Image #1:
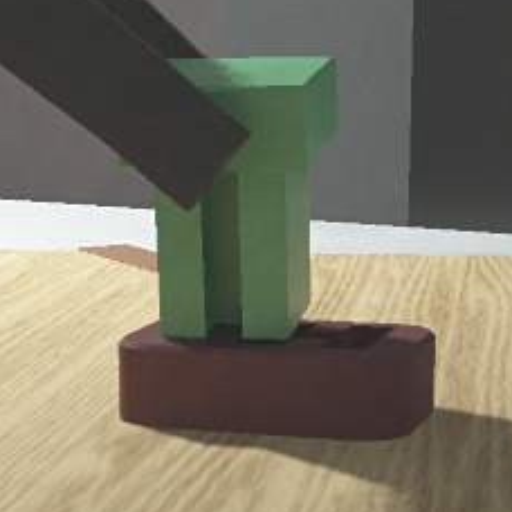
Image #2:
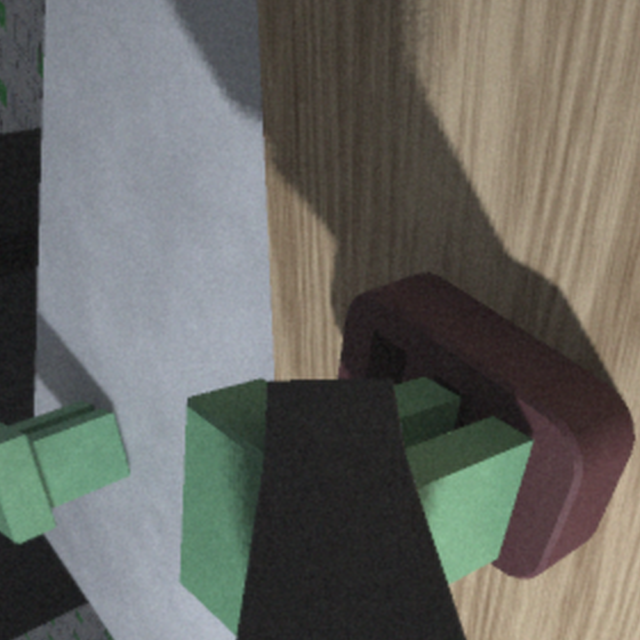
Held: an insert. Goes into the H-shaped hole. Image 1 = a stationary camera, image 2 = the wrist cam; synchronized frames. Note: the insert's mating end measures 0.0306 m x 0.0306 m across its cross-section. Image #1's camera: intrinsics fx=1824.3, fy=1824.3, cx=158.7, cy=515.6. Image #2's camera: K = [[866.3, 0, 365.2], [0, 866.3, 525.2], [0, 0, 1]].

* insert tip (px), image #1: [237, 323]
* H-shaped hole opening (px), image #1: [317, 335]
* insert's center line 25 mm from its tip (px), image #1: [234, 221]
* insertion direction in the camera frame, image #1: [0.01, 0.96, 0.27]
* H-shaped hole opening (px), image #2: [408, 418]
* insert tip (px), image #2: [464, 466]
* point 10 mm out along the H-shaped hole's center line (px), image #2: [377, 433]
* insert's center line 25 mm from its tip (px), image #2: [385, 499]
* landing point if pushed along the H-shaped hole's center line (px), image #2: [470, 463]
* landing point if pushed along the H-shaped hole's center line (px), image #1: [237, 331]
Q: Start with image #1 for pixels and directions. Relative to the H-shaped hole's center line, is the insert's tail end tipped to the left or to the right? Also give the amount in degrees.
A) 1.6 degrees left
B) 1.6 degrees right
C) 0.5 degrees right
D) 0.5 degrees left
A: A
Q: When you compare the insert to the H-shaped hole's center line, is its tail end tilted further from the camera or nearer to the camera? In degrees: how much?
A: 6.7 degrees nearer
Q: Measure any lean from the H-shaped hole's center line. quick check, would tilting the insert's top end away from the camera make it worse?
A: no
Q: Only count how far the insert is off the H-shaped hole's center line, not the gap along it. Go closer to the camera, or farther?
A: Closer.
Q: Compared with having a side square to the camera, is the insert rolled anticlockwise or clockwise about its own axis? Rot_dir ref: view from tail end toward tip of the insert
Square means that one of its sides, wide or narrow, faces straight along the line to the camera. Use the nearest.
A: clockwise
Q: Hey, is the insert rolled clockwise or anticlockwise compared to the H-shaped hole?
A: anticlockwise
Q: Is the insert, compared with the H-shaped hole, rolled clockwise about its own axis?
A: no
